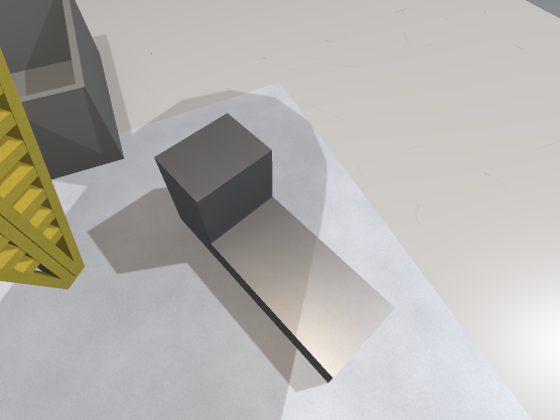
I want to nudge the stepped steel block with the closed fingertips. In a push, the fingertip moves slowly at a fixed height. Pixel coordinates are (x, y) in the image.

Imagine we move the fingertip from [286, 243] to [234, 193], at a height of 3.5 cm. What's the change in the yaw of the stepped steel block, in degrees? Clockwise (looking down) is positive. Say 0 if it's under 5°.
0
